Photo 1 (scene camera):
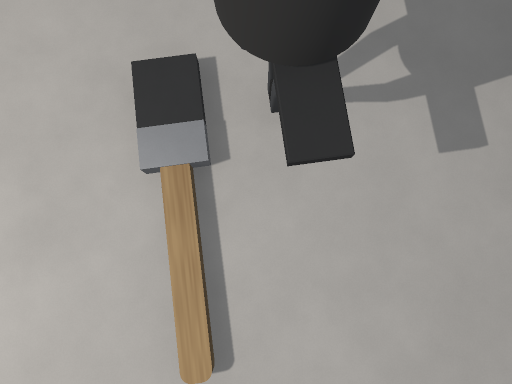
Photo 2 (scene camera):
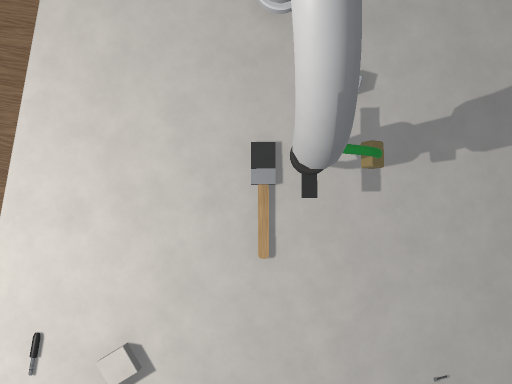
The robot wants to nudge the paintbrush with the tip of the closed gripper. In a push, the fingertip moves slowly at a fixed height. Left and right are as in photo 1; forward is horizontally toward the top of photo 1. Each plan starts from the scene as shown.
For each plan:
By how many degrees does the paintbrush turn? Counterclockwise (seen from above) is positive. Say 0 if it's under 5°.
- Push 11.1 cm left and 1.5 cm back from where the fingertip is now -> 35
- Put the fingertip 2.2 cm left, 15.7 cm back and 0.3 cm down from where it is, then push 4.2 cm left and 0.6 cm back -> -13
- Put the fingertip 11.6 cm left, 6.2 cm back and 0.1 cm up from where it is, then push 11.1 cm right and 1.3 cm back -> 37
